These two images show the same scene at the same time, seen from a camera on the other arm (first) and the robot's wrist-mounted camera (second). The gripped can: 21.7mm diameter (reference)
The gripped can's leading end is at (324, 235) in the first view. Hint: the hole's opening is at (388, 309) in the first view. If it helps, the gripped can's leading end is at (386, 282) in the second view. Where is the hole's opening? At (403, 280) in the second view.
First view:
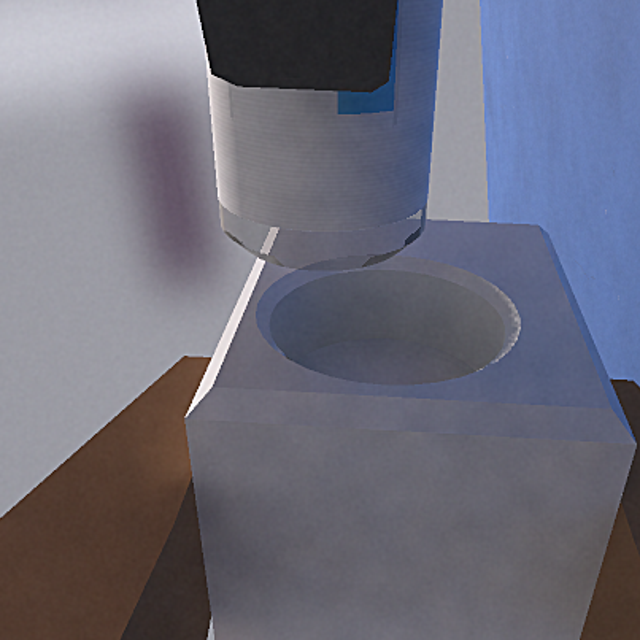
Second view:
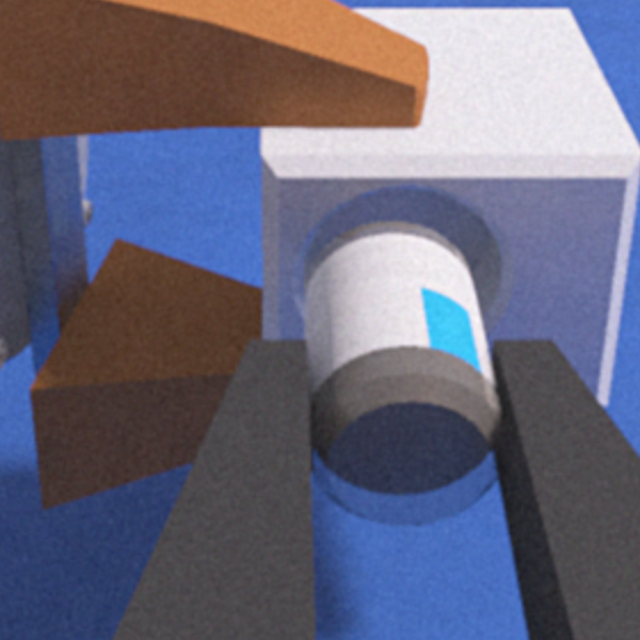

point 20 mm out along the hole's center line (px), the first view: (396, 143)
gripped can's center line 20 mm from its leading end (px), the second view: (399, 383)
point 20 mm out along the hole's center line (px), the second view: (417, 373)
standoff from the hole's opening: 10.7 mm
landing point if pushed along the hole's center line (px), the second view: (381, 237)
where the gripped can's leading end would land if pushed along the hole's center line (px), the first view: (324, 320)
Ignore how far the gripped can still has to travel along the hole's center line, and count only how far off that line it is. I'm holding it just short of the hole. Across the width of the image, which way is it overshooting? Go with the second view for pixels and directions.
To the left.
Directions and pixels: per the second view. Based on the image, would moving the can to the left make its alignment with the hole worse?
Yes
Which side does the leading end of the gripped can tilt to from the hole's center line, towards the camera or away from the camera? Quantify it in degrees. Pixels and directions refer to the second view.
0.0°
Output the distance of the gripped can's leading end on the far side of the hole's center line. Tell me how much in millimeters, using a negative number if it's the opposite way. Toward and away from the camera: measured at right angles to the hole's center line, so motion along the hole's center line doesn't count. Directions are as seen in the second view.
-7.7
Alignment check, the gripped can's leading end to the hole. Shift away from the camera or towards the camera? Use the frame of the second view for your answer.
away
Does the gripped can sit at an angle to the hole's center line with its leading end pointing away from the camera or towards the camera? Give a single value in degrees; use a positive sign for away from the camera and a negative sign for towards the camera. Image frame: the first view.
0.1
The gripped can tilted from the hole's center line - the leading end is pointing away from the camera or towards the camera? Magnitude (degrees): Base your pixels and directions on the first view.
0.1° away
